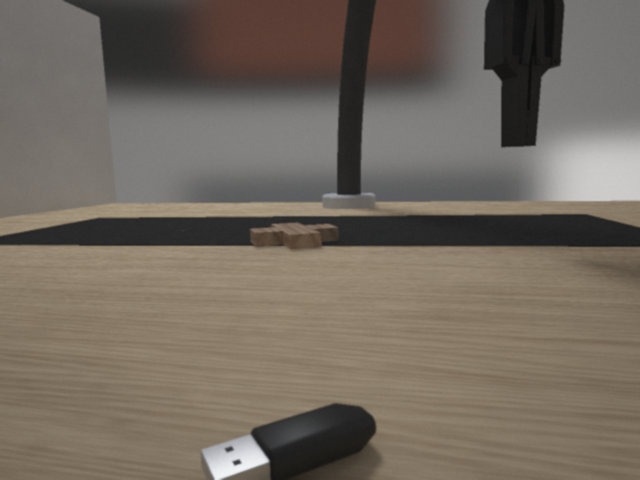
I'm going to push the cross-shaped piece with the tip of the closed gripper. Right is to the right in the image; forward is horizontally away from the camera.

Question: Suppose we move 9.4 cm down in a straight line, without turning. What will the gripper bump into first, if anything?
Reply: The table
